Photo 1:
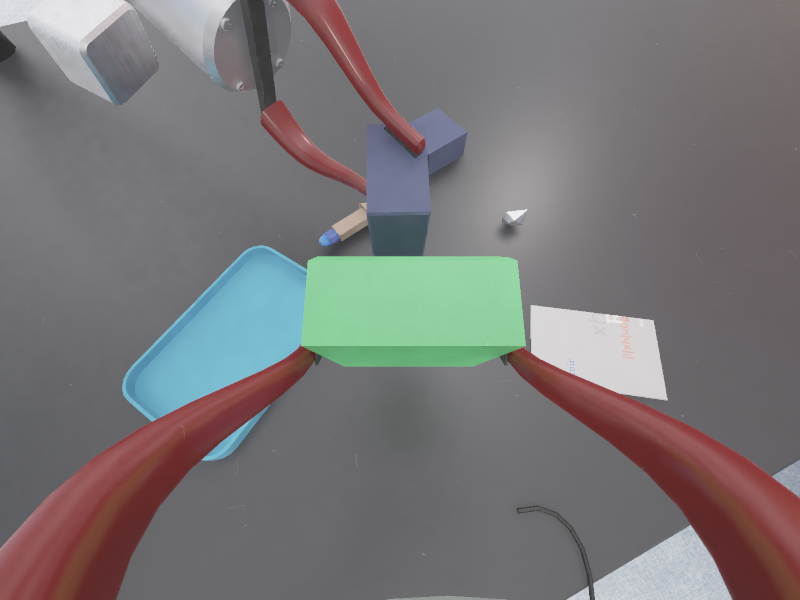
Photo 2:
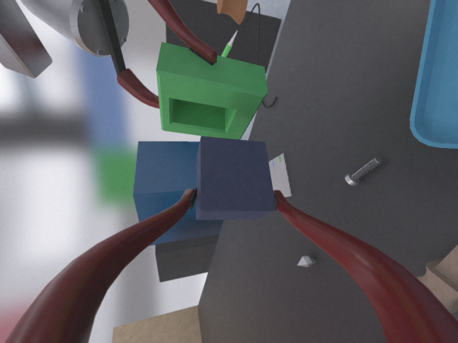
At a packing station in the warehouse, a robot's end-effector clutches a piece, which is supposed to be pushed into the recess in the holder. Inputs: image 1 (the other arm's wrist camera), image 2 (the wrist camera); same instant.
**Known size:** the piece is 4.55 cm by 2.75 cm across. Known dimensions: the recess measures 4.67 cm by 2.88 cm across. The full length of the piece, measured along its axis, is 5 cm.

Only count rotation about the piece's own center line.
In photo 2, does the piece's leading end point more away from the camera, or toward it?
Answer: Away

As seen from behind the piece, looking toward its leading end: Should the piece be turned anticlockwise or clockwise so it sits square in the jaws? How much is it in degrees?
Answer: 13.5 deg anticlockwise
